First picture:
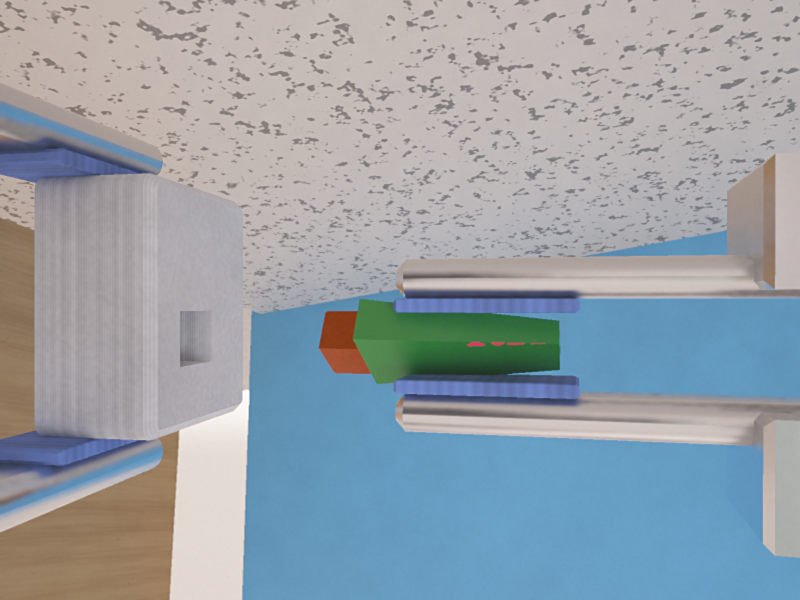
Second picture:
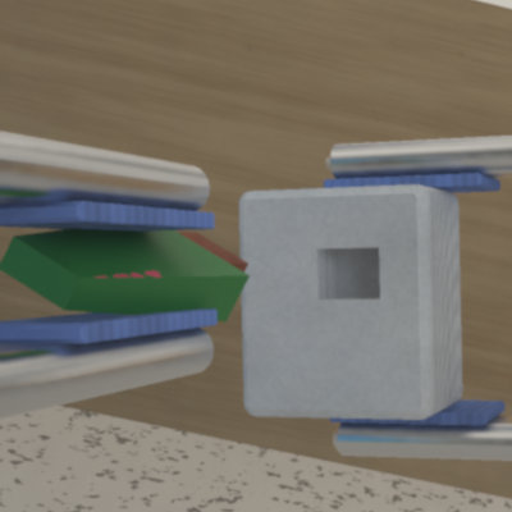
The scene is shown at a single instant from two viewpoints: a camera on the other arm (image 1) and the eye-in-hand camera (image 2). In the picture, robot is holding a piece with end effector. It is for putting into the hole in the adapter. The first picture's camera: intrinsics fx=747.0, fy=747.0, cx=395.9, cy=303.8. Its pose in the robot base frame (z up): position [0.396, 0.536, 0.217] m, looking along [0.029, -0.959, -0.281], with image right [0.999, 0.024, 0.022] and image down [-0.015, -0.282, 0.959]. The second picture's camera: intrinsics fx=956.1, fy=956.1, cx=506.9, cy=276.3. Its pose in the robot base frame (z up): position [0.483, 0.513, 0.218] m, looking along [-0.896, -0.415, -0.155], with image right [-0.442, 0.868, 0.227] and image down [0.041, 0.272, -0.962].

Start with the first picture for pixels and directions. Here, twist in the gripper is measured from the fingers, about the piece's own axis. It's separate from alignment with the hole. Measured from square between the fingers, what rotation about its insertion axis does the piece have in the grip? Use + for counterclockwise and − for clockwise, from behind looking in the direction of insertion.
-30.3°
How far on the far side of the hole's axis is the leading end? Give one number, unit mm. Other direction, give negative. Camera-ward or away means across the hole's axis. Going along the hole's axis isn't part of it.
12.0
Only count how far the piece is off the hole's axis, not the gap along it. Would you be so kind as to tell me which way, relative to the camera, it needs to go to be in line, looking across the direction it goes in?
Toward the camera
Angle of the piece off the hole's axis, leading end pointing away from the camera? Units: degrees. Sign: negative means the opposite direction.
2.4
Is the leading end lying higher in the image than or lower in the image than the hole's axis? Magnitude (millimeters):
Lower, 0.6 mm
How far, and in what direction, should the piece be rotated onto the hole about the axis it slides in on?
30.3 degrees counterclockwise
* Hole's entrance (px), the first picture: (196, 337)
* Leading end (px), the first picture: (329, 342)
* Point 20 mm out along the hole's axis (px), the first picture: (338, 338)
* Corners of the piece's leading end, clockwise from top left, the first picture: (325, 312), (339, 337), (333, 371), (318, 348)
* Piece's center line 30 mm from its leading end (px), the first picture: (535, 345)
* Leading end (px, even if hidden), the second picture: (213, 268)
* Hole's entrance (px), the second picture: (348, 273)
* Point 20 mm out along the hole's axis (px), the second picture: (282, 277)
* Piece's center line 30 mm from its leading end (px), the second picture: (61, 272)
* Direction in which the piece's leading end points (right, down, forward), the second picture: [0.19, -0.02, 0.98]
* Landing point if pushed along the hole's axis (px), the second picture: (270, 267)
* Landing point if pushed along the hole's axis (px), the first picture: (232, 341)
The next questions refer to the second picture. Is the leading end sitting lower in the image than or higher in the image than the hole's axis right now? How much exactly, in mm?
Higher, 1.4 mm
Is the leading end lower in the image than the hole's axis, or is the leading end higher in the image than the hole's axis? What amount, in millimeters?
Higher, 1.4 mm
